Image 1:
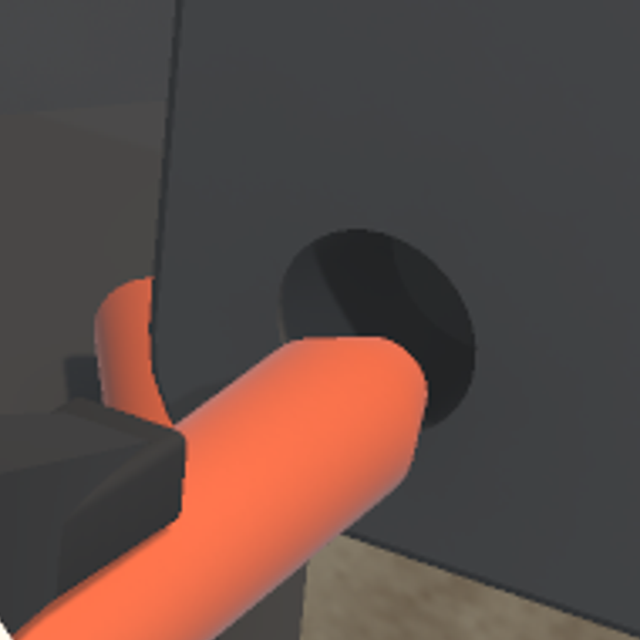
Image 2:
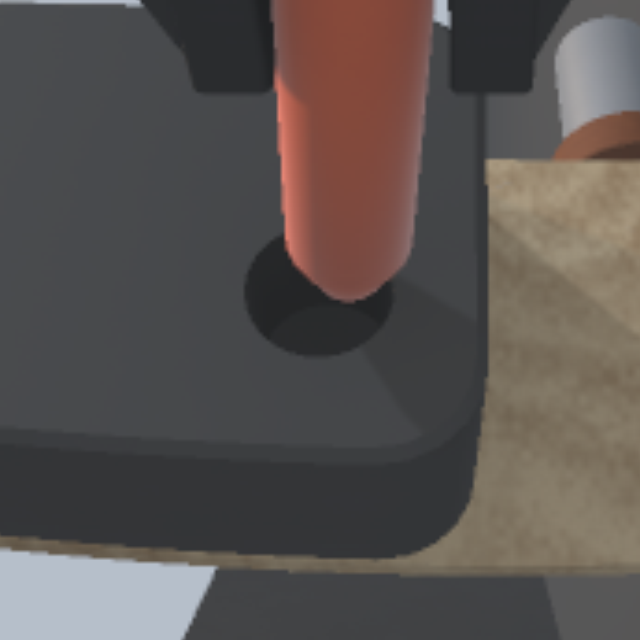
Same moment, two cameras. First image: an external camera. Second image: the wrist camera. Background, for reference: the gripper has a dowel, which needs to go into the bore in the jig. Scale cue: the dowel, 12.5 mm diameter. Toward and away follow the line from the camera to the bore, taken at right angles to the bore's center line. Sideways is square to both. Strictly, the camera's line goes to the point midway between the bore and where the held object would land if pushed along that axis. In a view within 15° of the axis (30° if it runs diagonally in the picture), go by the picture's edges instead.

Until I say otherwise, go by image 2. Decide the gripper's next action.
Tilt the dowel's tail end 2.5 deg left, pivoting on its tip. Shift the dowel 3.2 mm left and 1.1 mm towards the camera. Then push it straight in.

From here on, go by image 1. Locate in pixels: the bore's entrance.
(374, 332)

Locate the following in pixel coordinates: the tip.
(381, 382)

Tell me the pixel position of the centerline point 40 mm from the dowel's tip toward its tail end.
(95, 607)

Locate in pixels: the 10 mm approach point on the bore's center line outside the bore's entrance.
(309, 377)

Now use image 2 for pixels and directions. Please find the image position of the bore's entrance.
(319, 289)

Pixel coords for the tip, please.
(348, 270)

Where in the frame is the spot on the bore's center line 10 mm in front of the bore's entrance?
(313, 240)

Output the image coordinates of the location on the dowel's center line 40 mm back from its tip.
(352, 22)

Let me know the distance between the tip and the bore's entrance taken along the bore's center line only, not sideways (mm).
1.3 mm

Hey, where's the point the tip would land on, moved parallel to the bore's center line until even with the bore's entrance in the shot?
(349, 277)

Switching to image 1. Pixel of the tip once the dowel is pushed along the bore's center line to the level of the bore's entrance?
(390, 376)

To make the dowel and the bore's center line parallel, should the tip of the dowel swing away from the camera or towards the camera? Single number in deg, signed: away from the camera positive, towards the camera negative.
1.9
